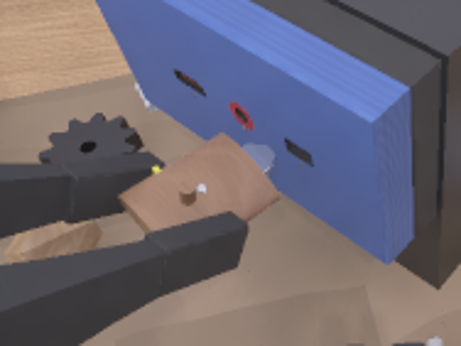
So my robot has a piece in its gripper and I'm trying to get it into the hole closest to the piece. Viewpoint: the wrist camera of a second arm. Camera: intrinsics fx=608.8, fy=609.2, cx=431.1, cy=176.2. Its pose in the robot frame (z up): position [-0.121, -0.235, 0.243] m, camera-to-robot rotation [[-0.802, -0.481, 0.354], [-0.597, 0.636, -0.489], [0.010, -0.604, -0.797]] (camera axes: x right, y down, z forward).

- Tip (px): [271, 152]
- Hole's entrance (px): [298, 152]
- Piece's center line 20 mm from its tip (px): [217, 187]
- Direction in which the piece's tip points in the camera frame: [0.66, -0.55, 0.52]
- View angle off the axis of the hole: 68.0 degrees
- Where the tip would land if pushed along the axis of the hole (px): [282, 142]
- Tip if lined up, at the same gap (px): [287, 162]

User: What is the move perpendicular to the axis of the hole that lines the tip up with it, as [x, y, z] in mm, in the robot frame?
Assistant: [-7.1, 0.0, 0.1]

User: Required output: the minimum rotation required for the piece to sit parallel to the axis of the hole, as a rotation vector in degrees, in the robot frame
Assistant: [-4, 0, 5]

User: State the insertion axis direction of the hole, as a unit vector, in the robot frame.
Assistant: [0.00, -1.00, 0.00]

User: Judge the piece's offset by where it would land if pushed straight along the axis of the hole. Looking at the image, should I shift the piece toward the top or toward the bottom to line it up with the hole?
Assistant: Shift it toward the bottom of the image.

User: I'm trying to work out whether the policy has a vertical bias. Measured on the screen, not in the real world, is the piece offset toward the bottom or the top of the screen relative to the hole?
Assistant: Top

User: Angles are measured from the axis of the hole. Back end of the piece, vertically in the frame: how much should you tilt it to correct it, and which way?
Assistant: 6.3°, down

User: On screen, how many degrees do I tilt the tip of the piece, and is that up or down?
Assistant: 6.3°, up

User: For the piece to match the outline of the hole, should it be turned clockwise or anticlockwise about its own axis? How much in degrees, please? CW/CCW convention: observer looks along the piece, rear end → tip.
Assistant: Unclear from this view: probably between 1.0 degrees anticlockwise and 34.0 degrees anticlockwise. I'd look again from closer, or from another side.

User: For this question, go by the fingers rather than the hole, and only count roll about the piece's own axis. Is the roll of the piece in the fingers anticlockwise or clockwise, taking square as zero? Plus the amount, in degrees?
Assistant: Hard to tell from this view: somewhere between 27.0 degrees clockwise and 5.0 degrees anticlockwise. A closer look or another angle would help.
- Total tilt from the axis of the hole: 6.4 degrees
